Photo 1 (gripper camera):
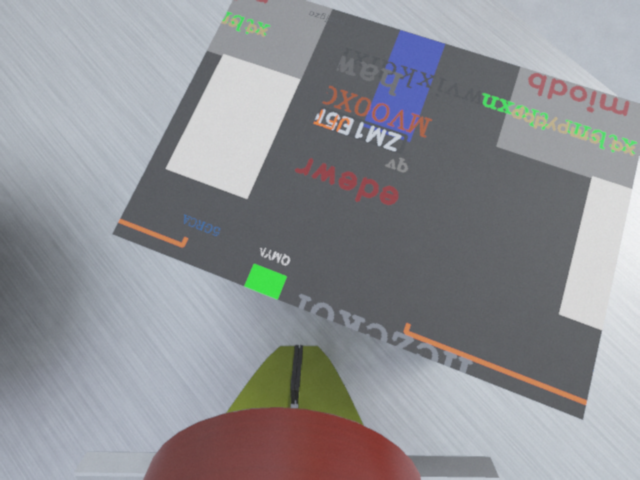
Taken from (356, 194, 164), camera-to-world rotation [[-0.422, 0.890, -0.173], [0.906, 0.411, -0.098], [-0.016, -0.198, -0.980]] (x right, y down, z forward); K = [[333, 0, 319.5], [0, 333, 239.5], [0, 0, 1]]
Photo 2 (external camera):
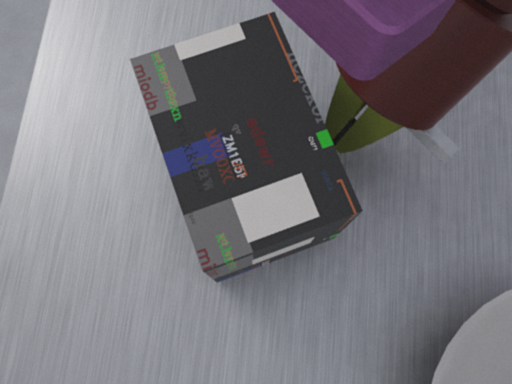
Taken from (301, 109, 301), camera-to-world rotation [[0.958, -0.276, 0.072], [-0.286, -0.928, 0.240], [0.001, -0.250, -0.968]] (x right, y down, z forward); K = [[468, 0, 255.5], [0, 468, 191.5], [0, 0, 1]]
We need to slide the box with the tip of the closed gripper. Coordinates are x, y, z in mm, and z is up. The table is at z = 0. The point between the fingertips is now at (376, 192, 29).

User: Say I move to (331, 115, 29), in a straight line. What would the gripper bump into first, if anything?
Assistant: The box
